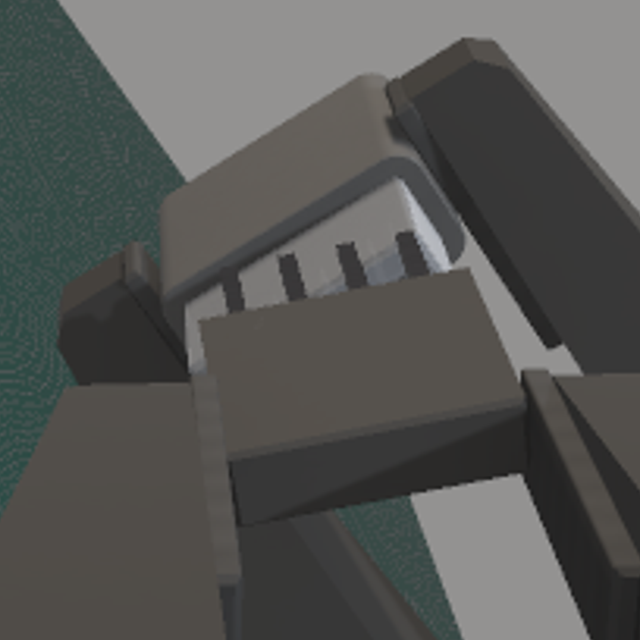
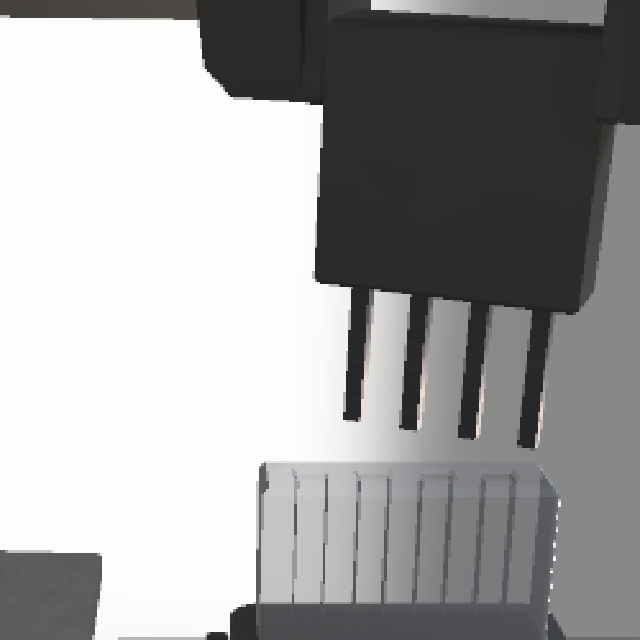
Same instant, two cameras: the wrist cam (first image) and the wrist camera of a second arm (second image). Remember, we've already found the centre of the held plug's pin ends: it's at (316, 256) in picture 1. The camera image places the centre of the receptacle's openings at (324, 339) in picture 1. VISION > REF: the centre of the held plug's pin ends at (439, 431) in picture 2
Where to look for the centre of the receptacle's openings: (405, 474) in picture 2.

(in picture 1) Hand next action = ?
Swing the held plug's back end 2.5 degrees left and 4.2 degrees to the near side, pivoting on its tip. Roll it 23.1 degrees counterclockwise, as seen from its back end. Move the held plug 0.0059 m to the far side. Then push it straight in.
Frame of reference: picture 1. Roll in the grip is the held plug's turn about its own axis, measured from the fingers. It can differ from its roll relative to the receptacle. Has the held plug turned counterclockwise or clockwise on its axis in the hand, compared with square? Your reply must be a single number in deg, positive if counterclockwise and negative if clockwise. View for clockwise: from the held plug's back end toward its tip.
9.9
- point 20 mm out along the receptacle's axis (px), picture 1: (357, 507)
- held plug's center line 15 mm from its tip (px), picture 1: (356, 386)
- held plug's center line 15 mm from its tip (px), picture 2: (463, 170)
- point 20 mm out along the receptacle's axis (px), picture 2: (426, 98)
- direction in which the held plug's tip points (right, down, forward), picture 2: [-0.01, 0.88, 0.47]
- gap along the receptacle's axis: 0.0010 m
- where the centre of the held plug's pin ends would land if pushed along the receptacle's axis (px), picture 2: (438, 448)
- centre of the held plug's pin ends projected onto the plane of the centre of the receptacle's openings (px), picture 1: (315, 250)
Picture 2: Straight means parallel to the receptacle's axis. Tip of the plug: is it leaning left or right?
Left.
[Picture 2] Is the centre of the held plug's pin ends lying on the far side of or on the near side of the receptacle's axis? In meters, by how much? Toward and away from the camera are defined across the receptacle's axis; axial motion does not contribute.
0.0056 m to the far side
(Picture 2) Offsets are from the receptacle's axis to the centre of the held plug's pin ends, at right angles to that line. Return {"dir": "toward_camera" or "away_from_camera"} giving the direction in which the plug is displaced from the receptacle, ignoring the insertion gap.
{"dir": "away_from_camera"}
